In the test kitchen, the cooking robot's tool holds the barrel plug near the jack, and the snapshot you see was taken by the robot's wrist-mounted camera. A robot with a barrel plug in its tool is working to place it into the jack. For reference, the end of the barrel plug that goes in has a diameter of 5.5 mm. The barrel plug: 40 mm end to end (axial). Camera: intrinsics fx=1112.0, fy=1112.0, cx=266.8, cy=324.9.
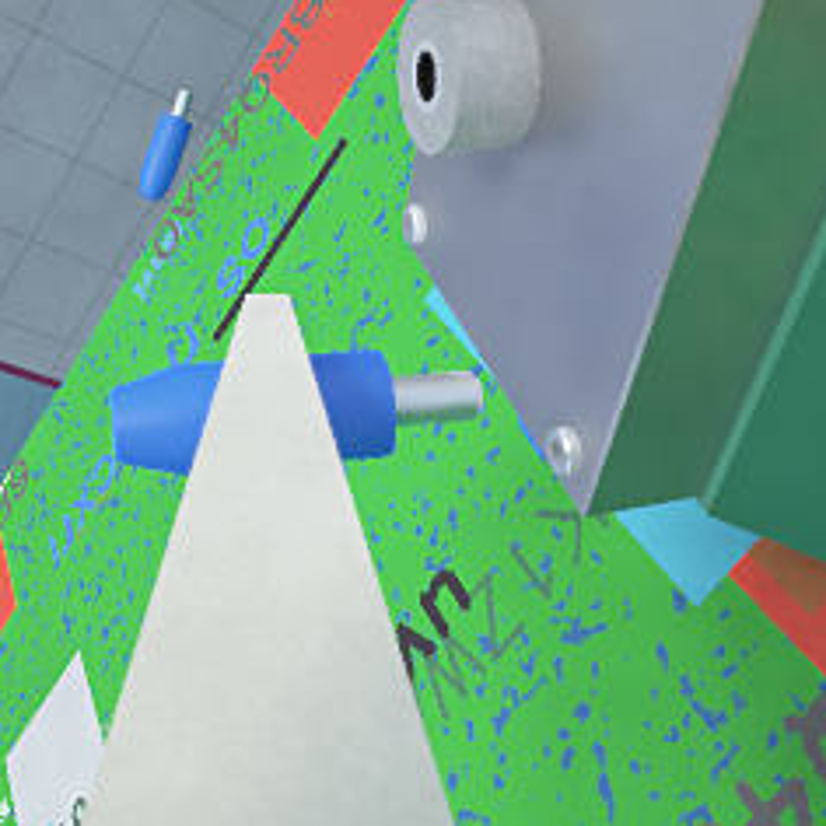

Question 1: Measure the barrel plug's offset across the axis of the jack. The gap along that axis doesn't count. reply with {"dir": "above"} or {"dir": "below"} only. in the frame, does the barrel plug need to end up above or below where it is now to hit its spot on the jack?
{"dir": "above"}
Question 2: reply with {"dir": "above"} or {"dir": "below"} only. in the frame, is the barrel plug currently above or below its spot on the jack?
{"dir": "below"}
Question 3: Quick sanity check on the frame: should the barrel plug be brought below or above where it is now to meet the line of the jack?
Above
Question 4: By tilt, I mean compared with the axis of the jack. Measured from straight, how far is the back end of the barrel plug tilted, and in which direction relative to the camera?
4°, away from the camera
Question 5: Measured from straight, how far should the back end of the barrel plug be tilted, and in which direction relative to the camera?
4°, toward the camera
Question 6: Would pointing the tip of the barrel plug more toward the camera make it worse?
Yes
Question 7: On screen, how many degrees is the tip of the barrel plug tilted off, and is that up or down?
3°, down
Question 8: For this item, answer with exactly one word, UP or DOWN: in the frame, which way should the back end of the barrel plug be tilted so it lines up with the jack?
DOWN
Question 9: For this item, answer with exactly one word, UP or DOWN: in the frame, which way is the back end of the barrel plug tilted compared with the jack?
UP
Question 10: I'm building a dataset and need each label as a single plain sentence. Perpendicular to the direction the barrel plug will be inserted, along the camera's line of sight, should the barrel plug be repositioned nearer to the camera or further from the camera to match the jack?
It should be repositioned further from the camera.
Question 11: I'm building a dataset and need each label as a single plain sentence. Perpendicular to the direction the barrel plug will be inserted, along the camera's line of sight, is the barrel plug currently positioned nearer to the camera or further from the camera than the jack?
It is positioned nearer to the camera.
